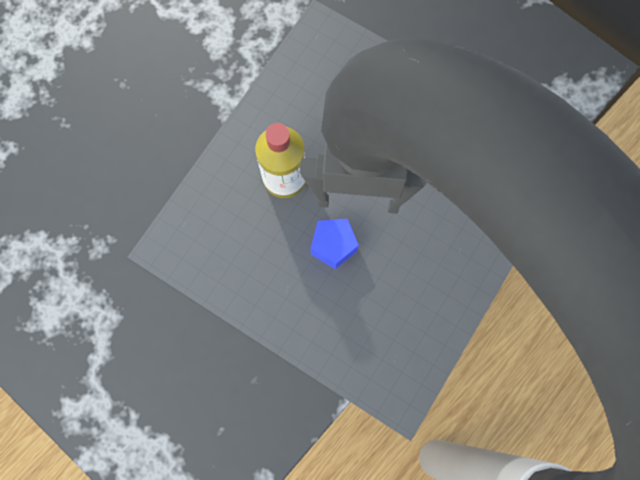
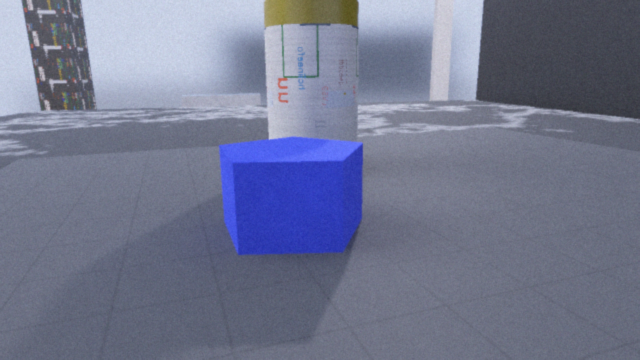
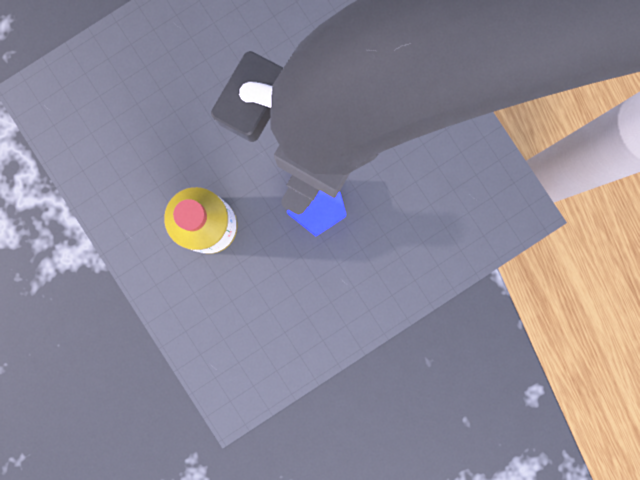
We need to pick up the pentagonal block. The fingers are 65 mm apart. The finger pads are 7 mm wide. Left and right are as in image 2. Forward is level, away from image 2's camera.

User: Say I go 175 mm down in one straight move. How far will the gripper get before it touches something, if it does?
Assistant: About 150 mm
